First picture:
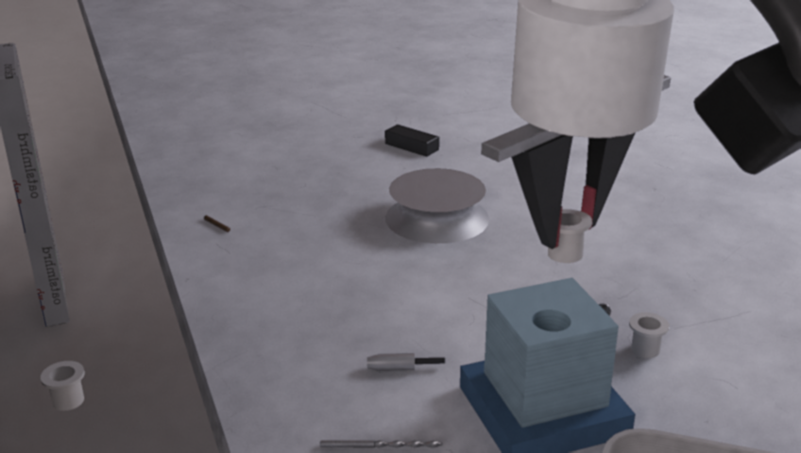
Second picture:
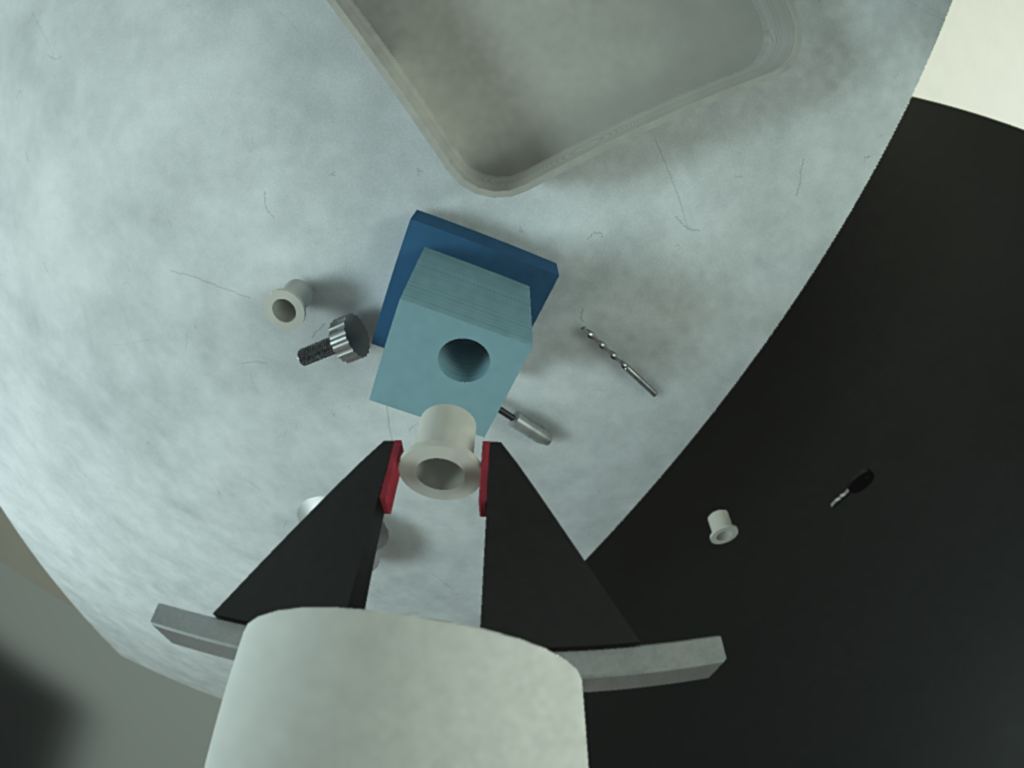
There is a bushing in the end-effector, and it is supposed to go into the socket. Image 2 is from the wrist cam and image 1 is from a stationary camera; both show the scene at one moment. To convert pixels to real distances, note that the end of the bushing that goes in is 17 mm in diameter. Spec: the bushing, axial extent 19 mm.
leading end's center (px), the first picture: [565, 254]
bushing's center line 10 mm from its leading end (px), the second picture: [444, 449]
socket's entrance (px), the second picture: [463, 360]
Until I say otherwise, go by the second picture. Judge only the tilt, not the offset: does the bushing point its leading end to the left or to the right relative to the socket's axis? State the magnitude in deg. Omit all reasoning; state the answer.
0 degrees
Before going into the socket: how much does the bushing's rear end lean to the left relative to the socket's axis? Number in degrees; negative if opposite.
0
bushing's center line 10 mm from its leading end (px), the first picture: [566, 236]
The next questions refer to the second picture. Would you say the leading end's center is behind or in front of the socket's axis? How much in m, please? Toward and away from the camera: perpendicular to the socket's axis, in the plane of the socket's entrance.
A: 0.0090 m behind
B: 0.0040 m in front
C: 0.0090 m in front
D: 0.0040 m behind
B
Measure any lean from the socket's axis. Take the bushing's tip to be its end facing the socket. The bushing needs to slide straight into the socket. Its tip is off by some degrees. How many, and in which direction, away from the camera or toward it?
2 degrees, toward the camera.
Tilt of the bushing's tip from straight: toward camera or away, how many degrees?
Toward, 2°
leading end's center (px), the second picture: [448, 425]
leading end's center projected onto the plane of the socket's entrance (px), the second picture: [460, 351]
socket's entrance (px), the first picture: [551, 320]
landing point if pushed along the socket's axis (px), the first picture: [559, 323]
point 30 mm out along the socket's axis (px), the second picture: [455, 413]
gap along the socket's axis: 0.0402 m
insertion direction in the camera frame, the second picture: [0.01, -0.60, 0.80]
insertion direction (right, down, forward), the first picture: [0.01, 0.87, 0.49]
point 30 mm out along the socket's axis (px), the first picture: [555, 270]
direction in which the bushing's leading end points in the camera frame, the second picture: [0.02, -0.63, 0.77]
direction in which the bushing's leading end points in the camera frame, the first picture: [0.03, 0.89, 0.45]
